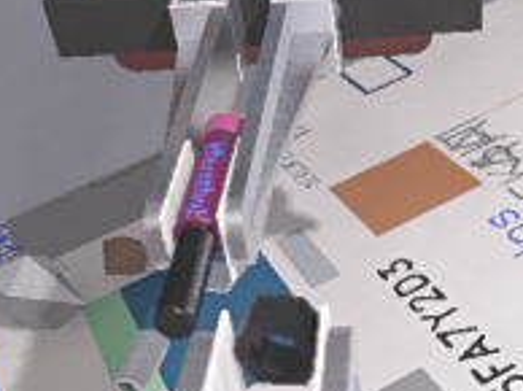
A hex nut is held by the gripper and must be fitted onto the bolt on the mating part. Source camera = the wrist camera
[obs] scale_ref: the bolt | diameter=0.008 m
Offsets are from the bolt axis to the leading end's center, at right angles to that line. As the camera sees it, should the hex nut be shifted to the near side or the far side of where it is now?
the far side
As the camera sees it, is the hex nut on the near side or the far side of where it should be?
the near side
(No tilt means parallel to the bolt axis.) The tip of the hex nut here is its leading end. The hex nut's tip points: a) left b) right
b
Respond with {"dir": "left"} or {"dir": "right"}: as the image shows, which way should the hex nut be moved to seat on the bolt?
{"dir": "left"}
